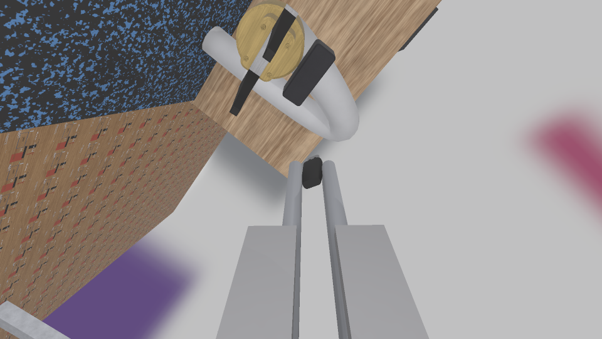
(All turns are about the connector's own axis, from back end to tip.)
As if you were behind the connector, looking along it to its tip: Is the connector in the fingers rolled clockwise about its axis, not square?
no
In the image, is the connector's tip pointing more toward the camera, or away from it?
away
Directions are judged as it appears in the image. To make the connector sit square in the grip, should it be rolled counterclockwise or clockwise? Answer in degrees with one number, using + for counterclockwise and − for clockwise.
-25
